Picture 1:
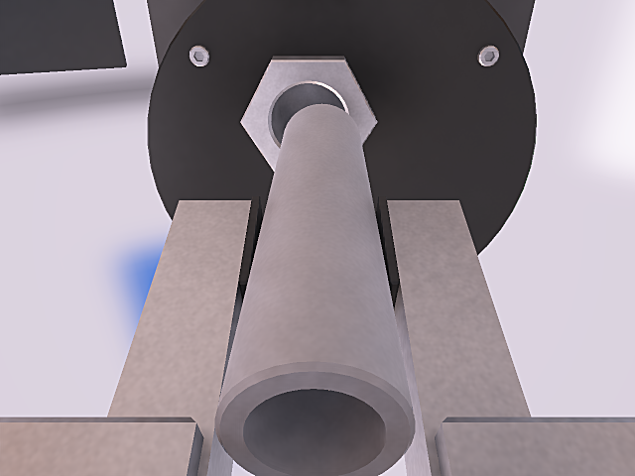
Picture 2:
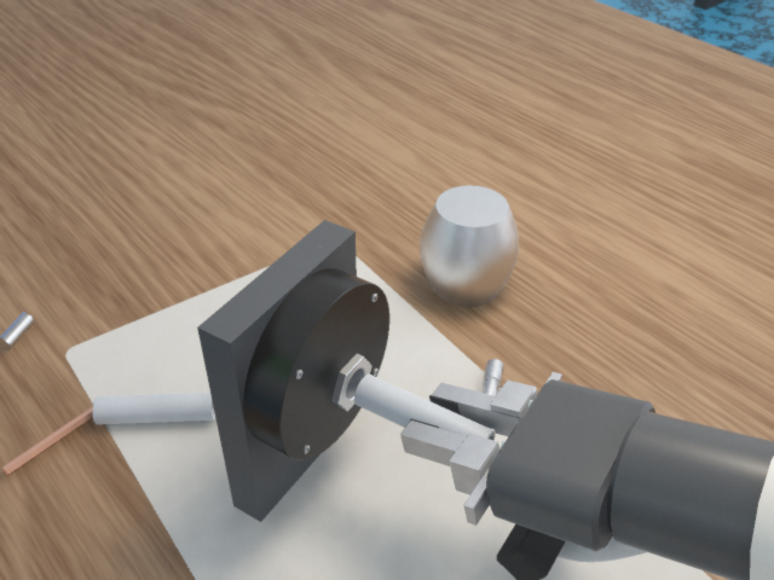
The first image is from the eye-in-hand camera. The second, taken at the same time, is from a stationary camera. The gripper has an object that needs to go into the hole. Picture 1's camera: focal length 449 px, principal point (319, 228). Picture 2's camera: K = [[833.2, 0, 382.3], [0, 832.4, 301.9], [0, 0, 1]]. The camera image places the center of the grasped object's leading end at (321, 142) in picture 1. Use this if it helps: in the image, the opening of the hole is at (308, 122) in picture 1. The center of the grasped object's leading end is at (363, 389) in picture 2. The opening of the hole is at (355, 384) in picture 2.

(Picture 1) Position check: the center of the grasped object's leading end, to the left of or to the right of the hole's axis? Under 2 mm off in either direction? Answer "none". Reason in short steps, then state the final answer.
Tip at (321, 142), hole at (308, 122)
Gap along the axis ≈ 7.8 mm
Pushed straight in, it lands at (321, 132)
Its miss has a component of 13.0 px to the right
Scale that way ≈ 3.64 px/mm
Offset = 13.0 / 3.64 = 3.6 mm
=> right
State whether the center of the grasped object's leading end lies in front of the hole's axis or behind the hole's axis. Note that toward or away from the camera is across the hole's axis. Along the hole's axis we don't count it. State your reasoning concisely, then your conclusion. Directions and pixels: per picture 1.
Picture 1: tip at (321, 142), hole at (308, 122)
Picture 2: tip at (363, 389), hole at (355, 384)
Let g be the gap along the axis, d the offset away from picture 1's camera, and s the offset to the right in picture 1
s ≈ 3.6 mm
In picture 1 it looks 4.9 mm out along the axis: 0.31 g + 0.95 d - 0.04 s = 4.9
In picture 2 it looks 5.4 mm out along the axis: 0.92 g - 0.31 d - 0.25 s = 5.4
Solving: g = 7.8 mm, d = 2.8 mm
=> behind
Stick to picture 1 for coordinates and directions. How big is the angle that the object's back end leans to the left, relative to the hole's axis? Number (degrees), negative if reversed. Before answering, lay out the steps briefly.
Tip at (321, 142)
50 mm back along its center line: (319, 248)
If it were straight, that would be at (323, 249)
The difference has a component of 4.0 px to the left
At about 6.0 px/mm, that's 4.0 / 6.0 = 0.7 mm
Its back end leans asin(0.7 / 50) = 1° that way, so its tip points to the right
=> 1
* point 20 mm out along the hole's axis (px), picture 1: (307, 149)
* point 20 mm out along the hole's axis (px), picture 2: (383, 397)
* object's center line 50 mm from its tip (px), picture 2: (434, 422)
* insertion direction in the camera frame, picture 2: [-0.84, -0.35, 0.41]
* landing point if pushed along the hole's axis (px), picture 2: (352, 384)
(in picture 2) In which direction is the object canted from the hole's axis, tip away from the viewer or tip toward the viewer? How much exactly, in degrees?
toward, 1 degree
